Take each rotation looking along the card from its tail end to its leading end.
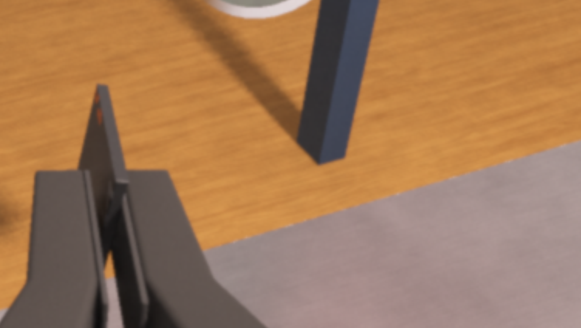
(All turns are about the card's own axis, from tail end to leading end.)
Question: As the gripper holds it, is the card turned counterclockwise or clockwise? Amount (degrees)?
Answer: clockwise, 8.9°
